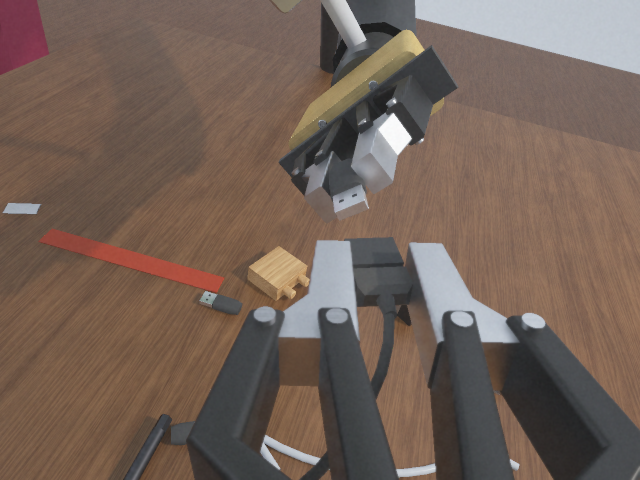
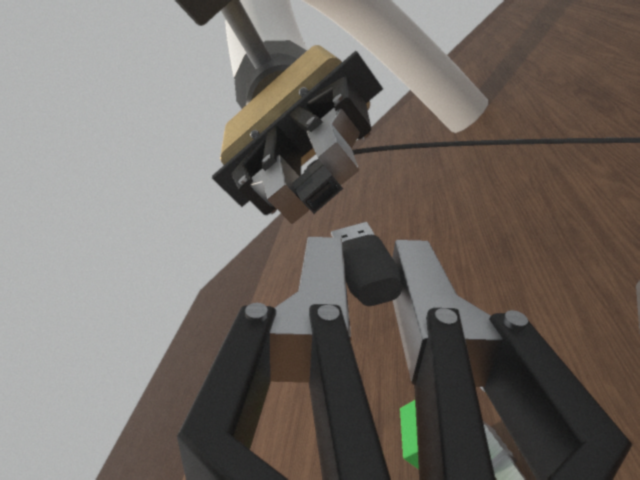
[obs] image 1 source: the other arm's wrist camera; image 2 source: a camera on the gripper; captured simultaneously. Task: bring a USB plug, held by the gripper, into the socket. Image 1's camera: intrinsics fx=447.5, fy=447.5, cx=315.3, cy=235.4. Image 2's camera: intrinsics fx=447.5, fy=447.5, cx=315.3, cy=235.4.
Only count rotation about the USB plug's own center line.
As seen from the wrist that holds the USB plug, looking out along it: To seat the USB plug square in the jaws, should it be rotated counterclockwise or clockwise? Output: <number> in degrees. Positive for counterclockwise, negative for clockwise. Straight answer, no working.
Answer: -15.1

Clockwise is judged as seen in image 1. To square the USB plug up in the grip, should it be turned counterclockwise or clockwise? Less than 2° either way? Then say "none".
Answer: Counterclockwise

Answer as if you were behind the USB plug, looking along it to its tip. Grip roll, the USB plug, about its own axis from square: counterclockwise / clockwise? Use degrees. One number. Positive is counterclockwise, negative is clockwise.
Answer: 15.1
